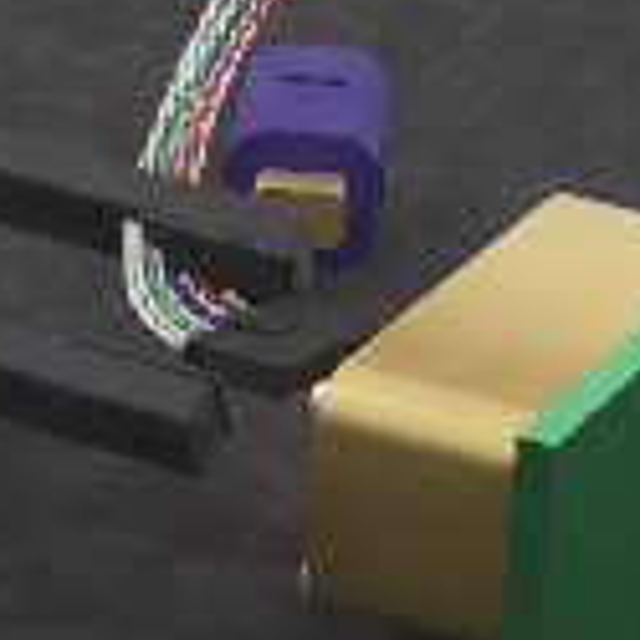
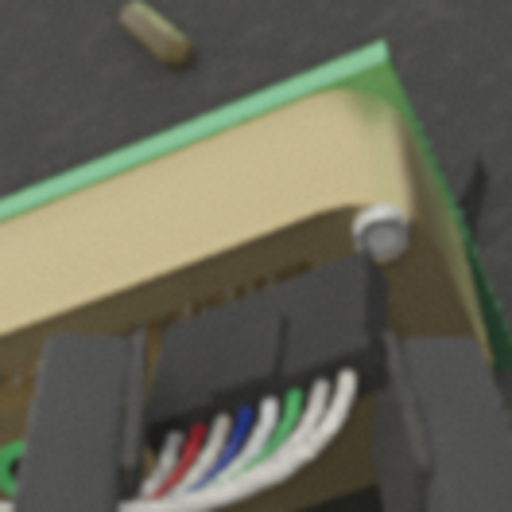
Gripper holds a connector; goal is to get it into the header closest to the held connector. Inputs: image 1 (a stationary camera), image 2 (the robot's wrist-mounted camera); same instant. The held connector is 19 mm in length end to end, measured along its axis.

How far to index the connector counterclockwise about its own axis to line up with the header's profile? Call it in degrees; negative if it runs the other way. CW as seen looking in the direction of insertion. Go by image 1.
-4
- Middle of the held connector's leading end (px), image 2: [275, 305]
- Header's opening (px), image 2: [216, 316]

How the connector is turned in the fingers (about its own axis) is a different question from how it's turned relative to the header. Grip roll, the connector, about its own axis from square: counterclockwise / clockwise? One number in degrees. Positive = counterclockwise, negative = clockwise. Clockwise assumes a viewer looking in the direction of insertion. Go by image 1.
+32

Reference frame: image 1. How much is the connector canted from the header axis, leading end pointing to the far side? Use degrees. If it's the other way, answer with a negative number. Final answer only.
-7

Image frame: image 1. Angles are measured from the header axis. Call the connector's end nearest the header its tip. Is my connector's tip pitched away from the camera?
No.
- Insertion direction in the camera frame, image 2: [0.05, -0.34, 0.94]
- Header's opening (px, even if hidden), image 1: [395, 366]

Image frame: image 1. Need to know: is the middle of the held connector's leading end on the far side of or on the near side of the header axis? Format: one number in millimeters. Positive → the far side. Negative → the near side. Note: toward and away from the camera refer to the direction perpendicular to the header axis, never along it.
-9.3
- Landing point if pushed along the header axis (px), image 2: [275, 274]
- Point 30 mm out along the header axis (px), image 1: [228, 322]
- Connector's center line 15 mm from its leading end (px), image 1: [252, 339]
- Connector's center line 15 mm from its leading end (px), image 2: [263, 387]
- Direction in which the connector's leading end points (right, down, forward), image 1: [0.80, 0.24, -0.56]
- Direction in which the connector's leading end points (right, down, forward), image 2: [0.14, -0.42, 0.90]
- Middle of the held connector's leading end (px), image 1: [330, 362]
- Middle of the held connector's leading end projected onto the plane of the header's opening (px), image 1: [370, 372]
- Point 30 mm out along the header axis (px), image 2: [205, 469]
